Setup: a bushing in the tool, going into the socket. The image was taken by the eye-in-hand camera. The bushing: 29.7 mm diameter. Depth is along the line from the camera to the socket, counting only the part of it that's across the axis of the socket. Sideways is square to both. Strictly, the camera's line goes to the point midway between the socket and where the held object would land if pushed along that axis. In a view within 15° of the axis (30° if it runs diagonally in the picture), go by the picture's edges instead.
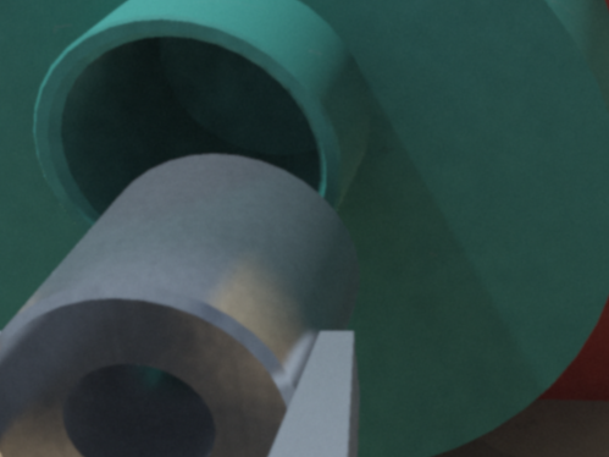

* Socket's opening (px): [187, 159]
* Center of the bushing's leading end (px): [231, 268]
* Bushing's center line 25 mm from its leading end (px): [139, 425]
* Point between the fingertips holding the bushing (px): [179, 355]
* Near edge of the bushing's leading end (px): [296, 177]
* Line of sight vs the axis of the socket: 38°
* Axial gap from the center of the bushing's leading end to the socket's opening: 7.2 mm
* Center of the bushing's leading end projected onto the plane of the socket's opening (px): [252, 232]

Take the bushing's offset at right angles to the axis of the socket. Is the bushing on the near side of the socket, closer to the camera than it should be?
No

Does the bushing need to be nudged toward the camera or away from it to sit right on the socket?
Toward it

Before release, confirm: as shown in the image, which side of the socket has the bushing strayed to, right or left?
Right

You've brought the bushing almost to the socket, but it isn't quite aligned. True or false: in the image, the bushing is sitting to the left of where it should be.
False

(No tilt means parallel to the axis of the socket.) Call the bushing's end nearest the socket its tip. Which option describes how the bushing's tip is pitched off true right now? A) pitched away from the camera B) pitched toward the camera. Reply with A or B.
A

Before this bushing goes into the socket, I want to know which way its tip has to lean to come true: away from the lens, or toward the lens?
Toward the lens

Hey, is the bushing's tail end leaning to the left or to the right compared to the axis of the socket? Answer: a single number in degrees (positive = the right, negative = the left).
0
